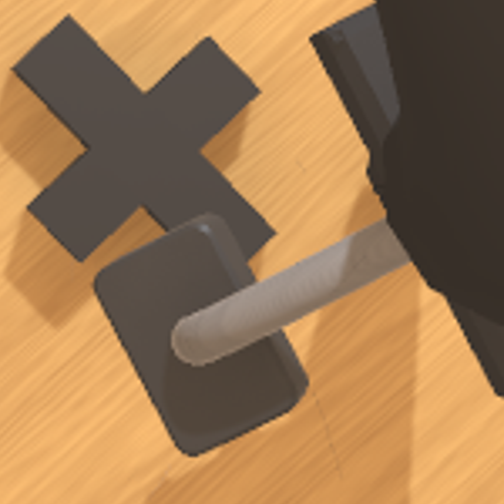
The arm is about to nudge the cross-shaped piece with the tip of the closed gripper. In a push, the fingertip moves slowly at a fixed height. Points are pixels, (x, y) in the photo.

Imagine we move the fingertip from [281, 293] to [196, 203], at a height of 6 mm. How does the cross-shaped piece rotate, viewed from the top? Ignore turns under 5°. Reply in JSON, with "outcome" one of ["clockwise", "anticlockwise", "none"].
{"outcome": "none"}
